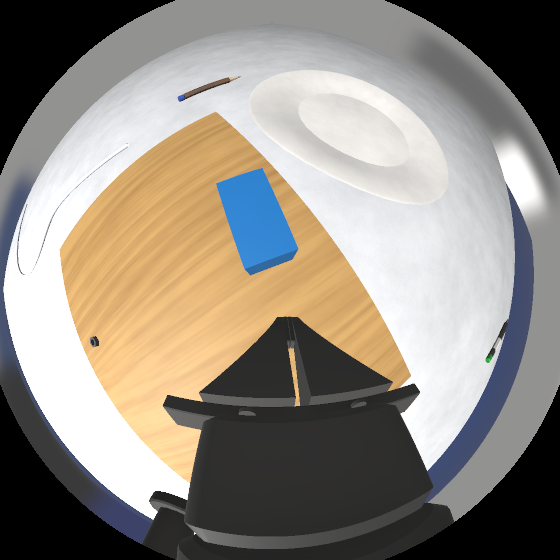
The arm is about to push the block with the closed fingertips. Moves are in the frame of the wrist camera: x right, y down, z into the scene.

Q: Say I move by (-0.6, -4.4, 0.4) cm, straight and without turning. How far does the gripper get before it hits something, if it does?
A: About 3.2 cm

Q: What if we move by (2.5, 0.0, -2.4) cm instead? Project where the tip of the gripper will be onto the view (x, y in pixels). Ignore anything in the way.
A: (337, 328)
